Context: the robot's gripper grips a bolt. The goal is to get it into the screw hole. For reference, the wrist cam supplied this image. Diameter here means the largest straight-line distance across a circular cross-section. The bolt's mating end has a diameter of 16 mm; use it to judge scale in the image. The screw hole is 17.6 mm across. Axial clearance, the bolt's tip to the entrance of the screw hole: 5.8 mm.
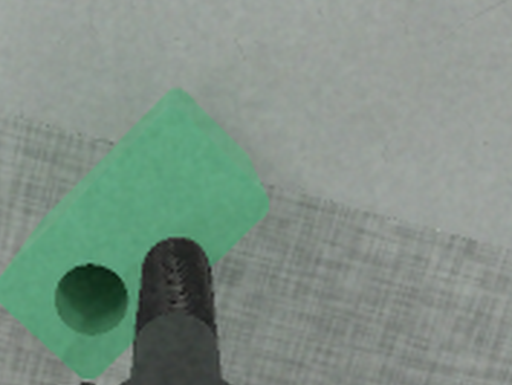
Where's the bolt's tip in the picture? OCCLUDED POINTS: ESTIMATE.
(176, 268)
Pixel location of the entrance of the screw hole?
(91, 299)
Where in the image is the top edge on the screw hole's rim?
(90, 264)
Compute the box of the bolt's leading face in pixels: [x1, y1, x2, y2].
[145, 238, 207, 298]
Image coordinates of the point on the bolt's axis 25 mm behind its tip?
(176, 303)
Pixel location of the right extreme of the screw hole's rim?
(128, 299)
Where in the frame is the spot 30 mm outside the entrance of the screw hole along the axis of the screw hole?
(78, 338)
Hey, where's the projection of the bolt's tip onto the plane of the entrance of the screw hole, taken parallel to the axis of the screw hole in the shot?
(176, 262)
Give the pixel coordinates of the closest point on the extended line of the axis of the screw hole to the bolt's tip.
(89, 306)
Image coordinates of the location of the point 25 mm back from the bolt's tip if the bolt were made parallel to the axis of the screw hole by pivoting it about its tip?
(175, 297)
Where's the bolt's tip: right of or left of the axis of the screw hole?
right
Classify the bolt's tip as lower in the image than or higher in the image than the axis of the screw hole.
higher
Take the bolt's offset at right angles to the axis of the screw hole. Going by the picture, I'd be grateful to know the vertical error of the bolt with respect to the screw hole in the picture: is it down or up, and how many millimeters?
Up, 9.0 mm
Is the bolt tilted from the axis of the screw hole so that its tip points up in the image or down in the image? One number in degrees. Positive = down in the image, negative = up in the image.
-3
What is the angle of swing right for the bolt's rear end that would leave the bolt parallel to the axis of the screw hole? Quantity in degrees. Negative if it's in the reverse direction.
0
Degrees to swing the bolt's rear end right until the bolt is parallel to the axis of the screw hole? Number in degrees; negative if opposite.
0
